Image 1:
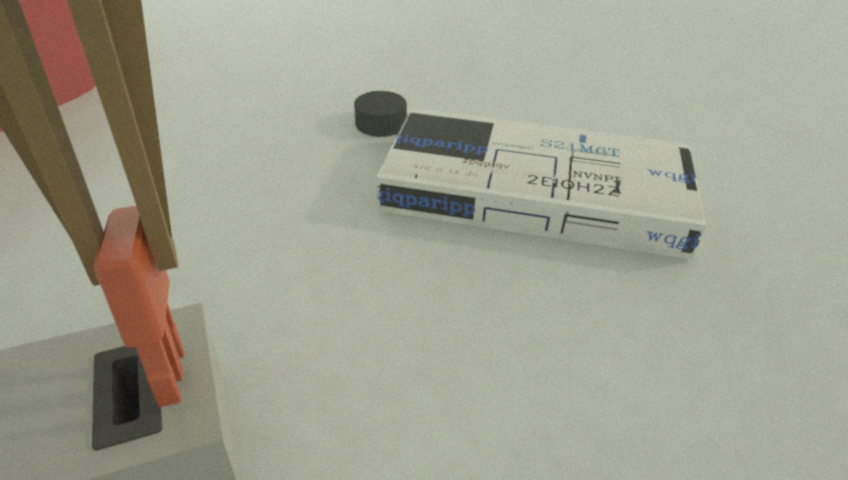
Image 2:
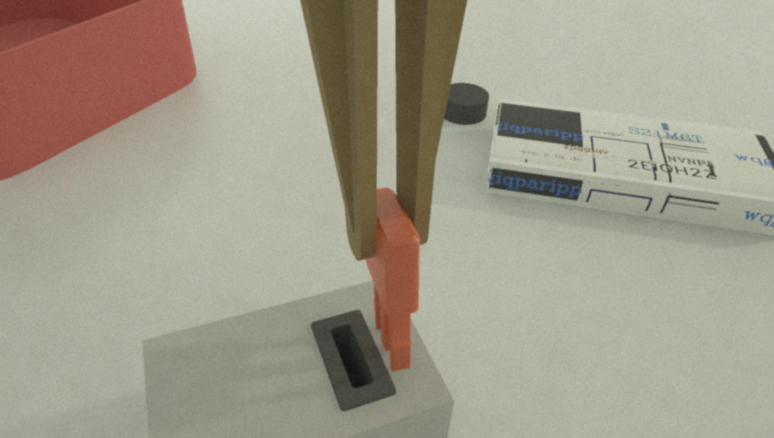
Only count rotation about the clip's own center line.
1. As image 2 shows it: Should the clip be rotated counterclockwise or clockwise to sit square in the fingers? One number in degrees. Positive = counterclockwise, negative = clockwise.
7
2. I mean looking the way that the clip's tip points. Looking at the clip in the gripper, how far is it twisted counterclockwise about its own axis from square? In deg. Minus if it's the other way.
-7
